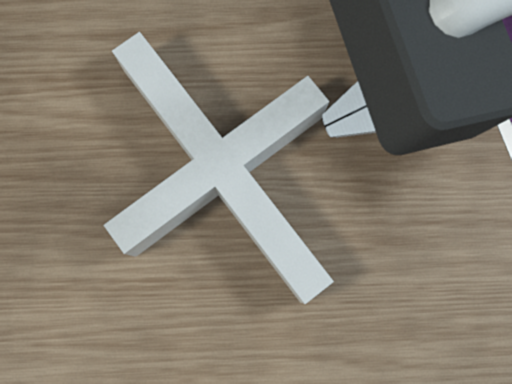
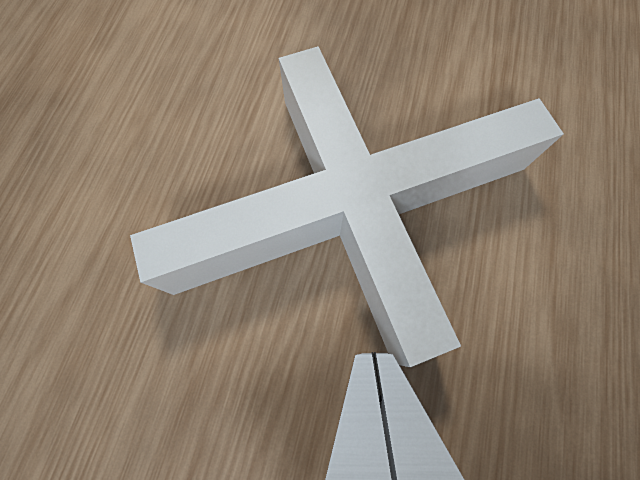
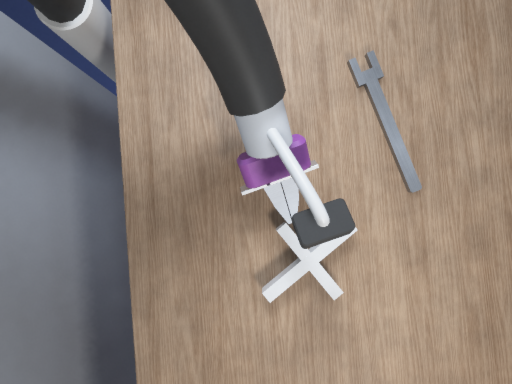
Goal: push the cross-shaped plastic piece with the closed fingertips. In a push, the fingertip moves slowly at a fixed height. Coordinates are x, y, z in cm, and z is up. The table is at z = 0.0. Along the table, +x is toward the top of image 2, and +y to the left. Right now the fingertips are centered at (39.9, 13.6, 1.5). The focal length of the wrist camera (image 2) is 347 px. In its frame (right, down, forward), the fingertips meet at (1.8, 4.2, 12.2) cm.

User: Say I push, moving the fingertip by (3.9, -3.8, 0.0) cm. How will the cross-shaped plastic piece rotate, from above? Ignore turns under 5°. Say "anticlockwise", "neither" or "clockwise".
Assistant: anticlockwise

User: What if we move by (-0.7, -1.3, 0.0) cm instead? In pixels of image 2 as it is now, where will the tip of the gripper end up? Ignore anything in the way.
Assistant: (410, 382)
